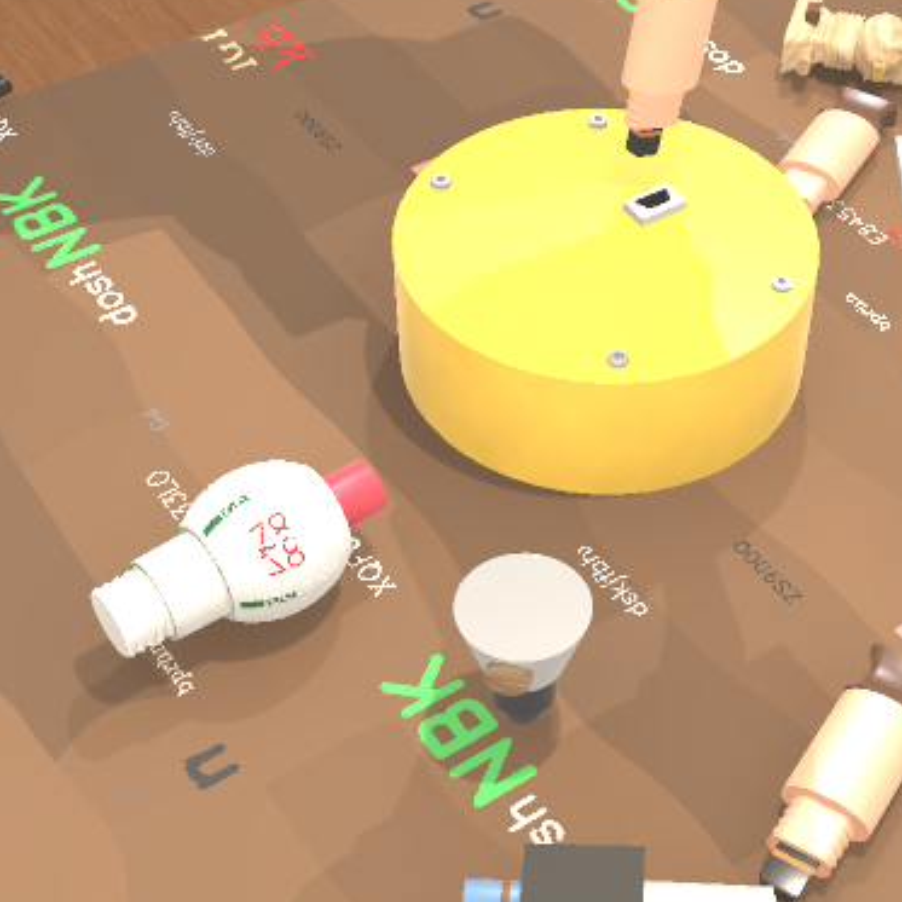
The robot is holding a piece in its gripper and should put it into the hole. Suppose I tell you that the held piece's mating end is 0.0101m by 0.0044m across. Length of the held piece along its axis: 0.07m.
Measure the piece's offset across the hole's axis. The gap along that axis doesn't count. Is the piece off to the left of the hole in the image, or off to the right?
It's off to the left.
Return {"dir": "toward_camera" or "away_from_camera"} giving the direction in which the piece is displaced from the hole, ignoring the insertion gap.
{"dir": "away_from_camera"}
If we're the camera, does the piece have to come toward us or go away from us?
toward us
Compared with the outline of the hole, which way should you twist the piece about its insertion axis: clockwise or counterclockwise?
Twist it counterclockwise.
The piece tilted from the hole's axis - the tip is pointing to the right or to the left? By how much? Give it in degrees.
left, 8°
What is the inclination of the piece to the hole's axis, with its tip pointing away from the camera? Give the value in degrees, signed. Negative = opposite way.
-2
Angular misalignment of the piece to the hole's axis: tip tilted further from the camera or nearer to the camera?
nearer
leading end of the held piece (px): [643, 152]
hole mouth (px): [654, 199]
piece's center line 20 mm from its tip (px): [657, 91]
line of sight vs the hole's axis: 52°
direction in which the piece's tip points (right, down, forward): [-0.19, 0.71, 0.68]
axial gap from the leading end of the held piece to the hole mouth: 0.0059 m
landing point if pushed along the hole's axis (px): [642, 169]
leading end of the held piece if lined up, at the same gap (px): [656, 182]
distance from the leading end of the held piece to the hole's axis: 0.0137 m
